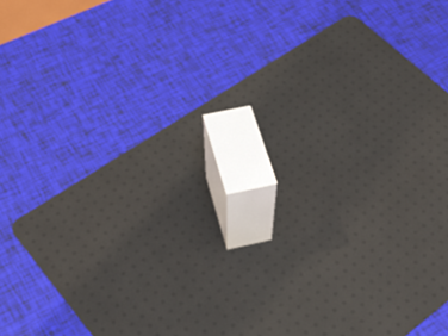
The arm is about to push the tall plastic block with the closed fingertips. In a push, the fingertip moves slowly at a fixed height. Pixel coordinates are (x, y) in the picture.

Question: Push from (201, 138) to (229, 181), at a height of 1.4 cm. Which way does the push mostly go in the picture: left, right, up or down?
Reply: down

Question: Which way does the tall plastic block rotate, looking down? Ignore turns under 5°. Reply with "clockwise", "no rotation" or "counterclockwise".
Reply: no rotation
